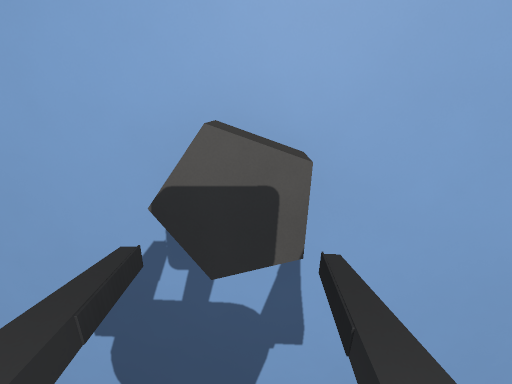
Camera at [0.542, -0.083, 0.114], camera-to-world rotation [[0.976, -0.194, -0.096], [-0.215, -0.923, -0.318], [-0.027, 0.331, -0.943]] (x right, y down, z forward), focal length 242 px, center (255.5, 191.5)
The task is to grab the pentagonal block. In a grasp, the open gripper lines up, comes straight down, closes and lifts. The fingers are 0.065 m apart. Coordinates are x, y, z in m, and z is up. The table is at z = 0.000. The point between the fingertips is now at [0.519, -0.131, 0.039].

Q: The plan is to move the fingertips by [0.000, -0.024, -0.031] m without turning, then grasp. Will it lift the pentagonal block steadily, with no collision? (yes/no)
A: no

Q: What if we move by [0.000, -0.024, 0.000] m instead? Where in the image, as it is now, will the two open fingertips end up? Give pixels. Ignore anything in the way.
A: [164, 306] and [327, 313]

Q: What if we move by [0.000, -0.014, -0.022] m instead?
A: [174, 253] and [313, 258]

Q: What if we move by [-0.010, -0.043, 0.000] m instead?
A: [155, 343] and [308, 350]

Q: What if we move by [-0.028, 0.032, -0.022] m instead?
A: [76, 173] and [230, 178]

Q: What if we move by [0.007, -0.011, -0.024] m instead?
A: [189, 243] and [327, 248]
